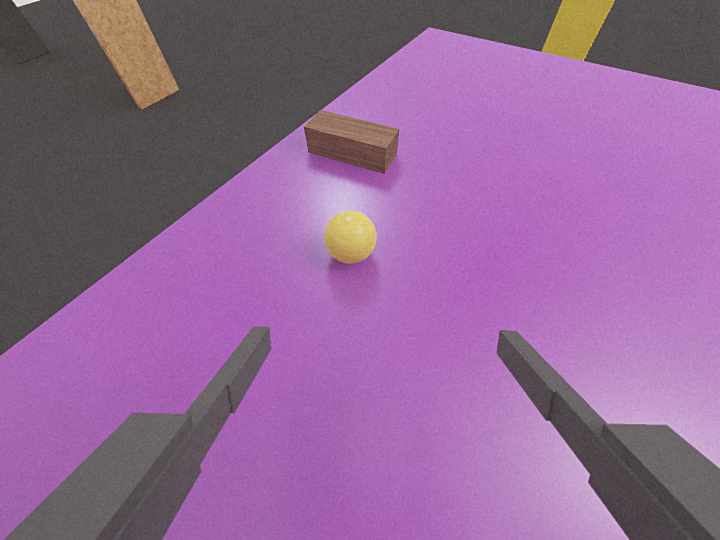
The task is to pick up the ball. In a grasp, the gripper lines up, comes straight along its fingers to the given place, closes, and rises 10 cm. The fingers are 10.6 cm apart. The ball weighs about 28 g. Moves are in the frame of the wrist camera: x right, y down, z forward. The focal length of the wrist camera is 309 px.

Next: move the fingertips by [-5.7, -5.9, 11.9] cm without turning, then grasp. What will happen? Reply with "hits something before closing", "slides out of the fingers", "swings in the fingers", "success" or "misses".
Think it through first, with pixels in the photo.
Open fingertips: [243, 238] and [367, 239]
Their height above the table: 2.3 cm
Way in: a finger hits the ball at [367, 245].
Answer: hits something before closing

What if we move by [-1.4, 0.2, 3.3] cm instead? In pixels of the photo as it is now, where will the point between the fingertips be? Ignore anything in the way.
[353, 330]
